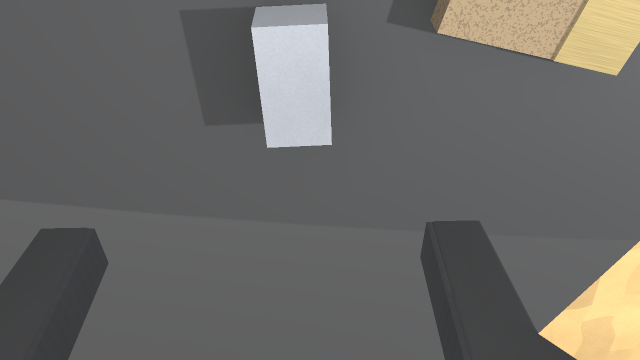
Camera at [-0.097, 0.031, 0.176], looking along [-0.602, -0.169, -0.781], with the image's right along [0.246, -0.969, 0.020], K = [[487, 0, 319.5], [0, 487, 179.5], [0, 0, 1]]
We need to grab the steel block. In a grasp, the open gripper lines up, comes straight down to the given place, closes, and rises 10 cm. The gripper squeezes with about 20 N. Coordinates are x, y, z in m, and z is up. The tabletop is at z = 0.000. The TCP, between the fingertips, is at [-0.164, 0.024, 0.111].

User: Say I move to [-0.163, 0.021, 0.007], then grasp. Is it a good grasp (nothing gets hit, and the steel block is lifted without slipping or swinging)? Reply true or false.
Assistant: true

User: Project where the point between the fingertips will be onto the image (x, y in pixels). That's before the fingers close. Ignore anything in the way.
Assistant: [290, 30]
